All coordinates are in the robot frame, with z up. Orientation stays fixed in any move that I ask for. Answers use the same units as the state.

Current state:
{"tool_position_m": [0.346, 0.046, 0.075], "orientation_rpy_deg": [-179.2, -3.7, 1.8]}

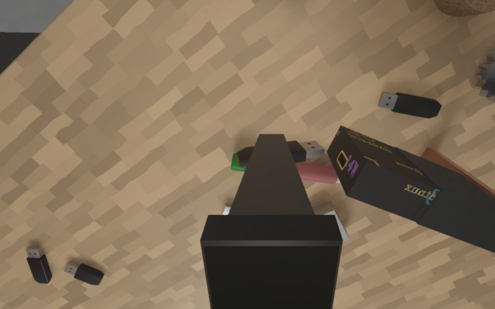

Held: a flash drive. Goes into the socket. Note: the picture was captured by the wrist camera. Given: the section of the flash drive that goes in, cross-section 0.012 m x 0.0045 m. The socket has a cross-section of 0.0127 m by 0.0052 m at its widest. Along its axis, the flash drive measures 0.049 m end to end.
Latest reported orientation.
[-179.2, -3.7, 1.8]
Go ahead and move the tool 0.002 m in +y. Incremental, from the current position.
[0.000, 0.002, 0.000]
